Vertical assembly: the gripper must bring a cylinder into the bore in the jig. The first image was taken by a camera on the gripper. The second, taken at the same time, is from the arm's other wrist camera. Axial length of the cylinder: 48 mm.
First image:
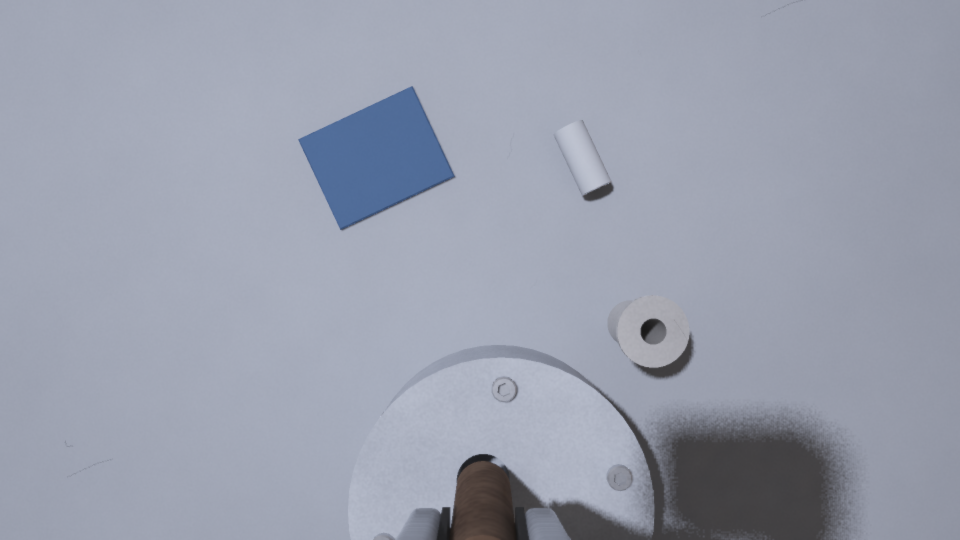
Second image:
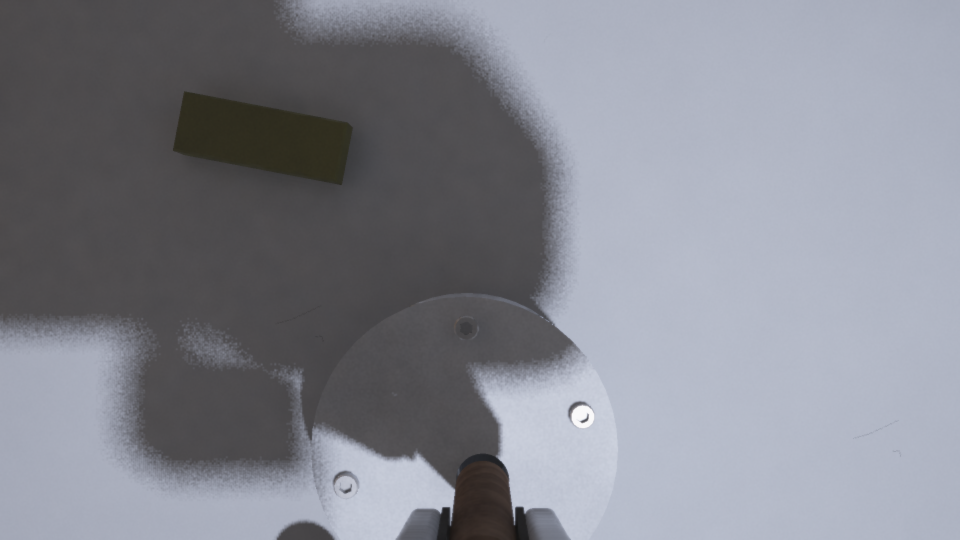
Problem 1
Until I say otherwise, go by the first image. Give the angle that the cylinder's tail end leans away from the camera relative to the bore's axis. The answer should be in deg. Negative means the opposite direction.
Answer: 0
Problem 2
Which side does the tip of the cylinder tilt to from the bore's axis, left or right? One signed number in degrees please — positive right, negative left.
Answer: 0
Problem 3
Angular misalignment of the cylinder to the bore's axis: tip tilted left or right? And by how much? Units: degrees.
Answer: 0°
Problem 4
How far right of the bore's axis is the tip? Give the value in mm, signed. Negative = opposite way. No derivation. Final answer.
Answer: 0
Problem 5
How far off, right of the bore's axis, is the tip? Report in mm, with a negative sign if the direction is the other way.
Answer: 0
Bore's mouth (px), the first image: (483, 480)
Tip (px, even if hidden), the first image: (483, 487)
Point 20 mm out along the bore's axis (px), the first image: (483, 508)
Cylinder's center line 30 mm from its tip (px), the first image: (483, 534)
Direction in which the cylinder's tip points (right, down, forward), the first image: [0.00, 0.00, 1.00]
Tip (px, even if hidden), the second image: (482, 486)
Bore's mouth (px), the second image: (482, 480)
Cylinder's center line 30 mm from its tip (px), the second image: (482, 534)
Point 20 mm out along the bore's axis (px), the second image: (482, 508)
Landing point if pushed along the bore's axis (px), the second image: (482, 480)
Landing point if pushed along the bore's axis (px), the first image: (483, 480)
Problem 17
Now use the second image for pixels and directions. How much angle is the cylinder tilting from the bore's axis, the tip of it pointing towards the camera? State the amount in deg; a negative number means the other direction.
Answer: 0
